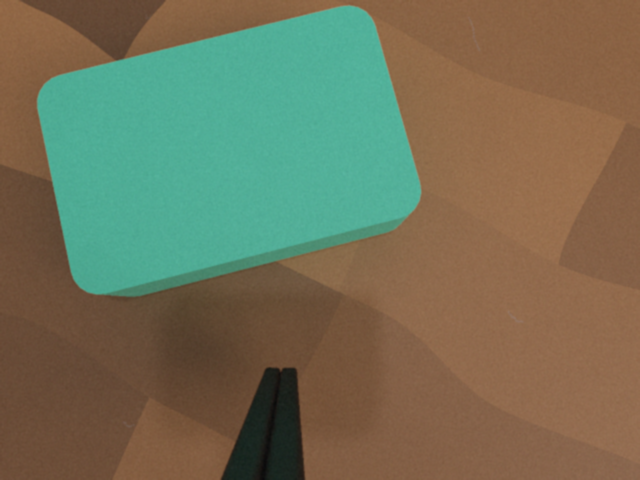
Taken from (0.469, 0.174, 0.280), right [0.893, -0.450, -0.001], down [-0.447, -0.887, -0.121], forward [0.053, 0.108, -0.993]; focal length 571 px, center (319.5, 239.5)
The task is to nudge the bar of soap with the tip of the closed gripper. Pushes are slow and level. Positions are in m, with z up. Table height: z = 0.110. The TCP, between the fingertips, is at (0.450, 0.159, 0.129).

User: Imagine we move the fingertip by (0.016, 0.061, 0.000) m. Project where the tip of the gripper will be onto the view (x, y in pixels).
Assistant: (234, 160)

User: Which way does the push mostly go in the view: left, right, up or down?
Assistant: up

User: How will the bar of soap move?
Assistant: It slides along with almost no turn.
